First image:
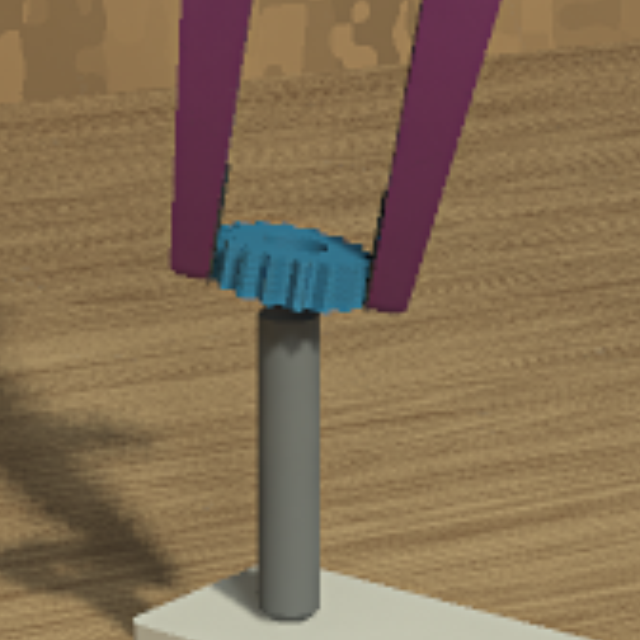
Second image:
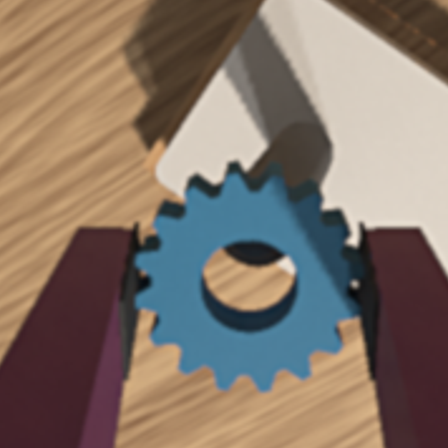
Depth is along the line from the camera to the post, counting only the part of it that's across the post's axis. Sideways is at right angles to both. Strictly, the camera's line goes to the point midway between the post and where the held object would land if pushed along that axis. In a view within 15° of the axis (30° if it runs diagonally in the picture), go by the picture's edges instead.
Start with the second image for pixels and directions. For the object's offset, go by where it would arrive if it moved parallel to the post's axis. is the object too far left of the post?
no
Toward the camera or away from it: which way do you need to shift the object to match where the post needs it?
Toward
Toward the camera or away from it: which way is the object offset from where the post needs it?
Away
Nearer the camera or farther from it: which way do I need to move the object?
Nearer the camera.
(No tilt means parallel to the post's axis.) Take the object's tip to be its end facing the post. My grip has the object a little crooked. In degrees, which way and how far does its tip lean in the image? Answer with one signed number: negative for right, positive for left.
8°
